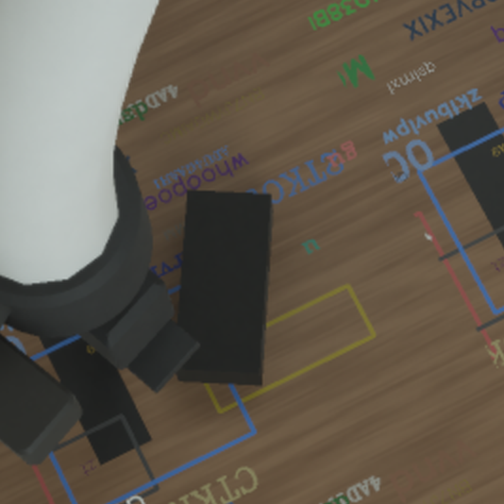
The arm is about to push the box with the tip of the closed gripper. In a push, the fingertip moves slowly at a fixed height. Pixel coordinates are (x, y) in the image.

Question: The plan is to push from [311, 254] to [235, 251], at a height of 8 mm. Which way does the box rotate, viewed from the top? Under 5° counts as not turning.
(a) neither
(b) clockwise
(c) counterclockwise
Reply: c
